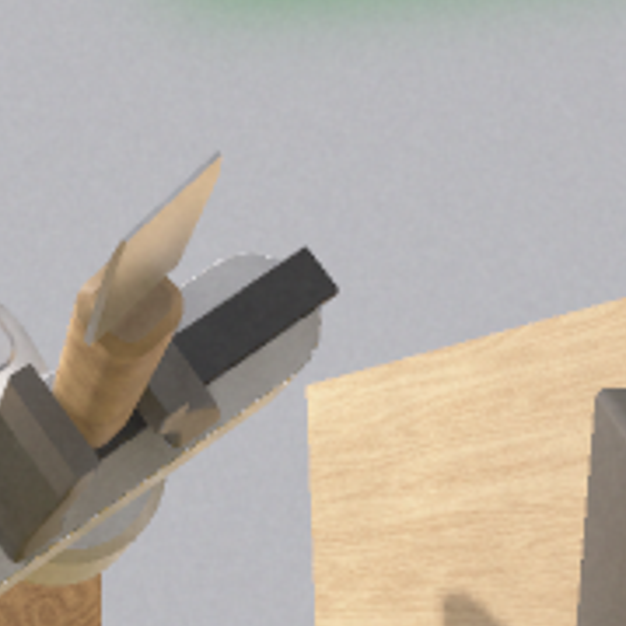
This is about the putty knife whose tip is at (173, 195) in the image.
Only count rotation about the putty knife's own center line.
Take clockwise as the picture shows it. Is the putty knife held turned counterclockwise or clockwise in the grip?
counterclockwise
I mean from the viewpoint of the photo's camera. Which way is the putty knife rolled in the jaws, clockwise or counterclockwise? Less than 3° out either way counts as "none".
counterclockwise
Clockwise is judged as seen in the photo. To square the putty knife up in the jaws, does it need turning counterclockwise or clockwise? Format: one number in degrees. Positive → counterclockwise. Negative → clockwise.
-9
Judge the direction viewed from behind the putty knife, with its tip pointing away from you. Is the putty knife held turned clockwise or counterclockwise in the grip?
clockwise
